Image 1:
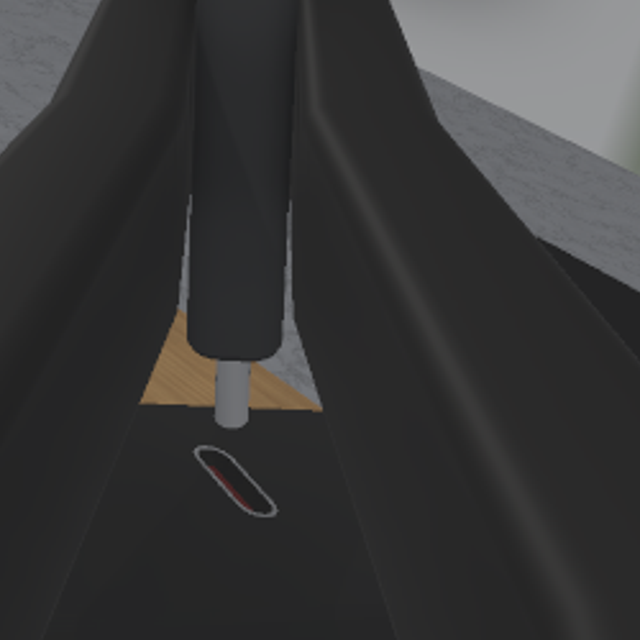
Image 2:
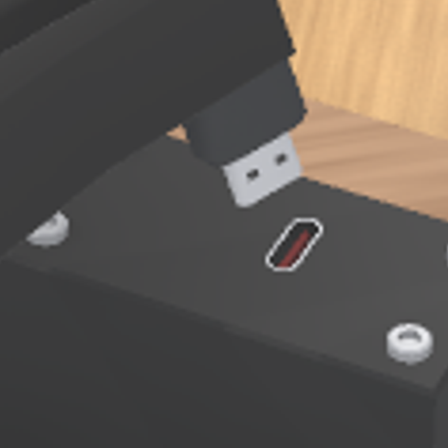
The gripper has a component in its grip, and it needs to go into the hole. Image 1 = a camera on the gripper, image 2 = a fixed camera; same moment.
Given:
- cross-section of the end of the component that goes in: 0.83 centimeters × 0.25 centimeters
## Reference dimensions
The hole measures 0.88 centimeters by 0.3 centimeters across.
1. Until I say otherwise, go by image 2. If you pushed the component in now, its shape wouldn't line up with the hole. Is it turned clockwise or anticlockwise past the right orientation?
It's turned clockwise past it.
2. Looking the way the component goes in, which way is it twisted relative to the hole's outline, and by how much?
Clockwise, 32°
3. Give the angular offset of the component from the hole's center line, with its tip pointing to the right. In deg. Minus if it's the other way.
18
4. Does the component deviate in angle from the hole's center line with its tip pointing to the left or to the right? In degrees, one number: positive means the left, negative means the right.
-18
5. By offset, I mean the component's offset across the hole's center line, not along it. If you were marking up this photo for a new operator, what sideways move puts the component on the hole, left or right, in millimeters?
Right, 3 mm
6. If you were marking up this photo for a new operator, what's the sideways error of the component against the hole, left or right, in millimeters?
Left, 3 mm
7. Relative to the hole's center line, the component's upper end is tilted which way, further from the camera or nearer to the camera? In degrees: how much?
further, 9°
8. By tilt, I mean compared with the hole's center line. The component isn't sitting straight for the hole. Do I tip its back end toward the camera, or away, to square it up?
Toward
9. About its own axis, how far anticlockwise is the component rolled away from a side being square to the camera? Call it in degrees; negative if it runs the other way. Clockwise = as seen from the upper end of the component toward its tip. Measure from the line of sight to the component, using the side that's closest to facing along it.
21
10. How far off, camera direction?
1 mm too far from the camera.
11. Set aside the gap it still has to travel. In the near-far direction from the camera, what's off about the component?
It's too far from the camera.
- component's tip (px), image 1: [232, 397]
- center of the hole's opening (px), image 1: [234, 480]
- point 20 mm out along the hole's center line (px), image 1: [319, 241]
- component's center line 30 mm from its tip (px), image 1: [246, 27]
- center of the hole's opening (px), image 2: [294, 244]
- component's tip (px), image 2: [270, 188]
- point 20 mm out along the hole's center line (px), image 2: [297, 102]
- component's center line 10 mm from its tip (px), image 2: [242, 112]
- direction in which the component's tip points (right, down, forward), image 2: [0.33, 0.82, 0.48]
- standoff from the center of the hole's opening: 7 mm
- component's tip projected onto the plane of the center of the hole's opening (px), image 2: [269, 236]
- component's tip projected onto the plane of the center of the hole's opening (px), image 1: [202, 480]
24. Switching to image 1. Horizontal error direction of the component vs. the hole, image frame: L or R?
L
